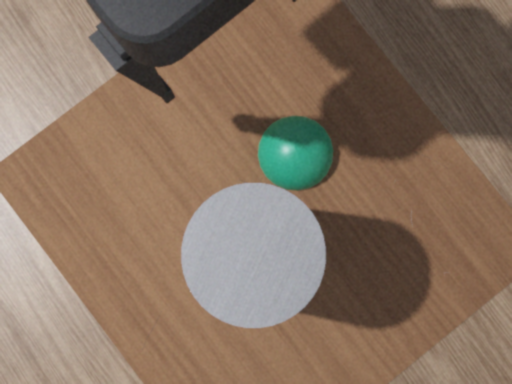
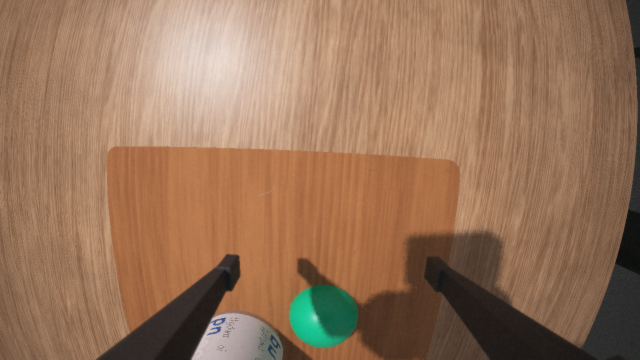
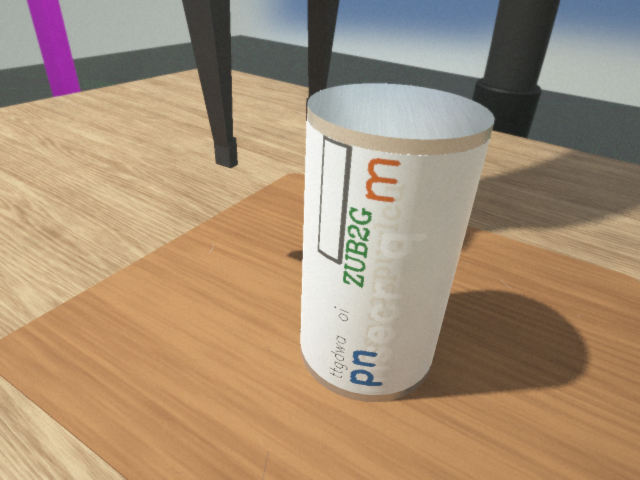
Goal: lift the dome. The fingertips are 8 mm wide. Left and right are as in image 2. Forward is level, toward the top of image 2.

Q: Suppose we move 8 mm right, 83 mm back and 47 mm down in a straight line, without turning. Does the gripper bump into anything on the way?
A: Yes
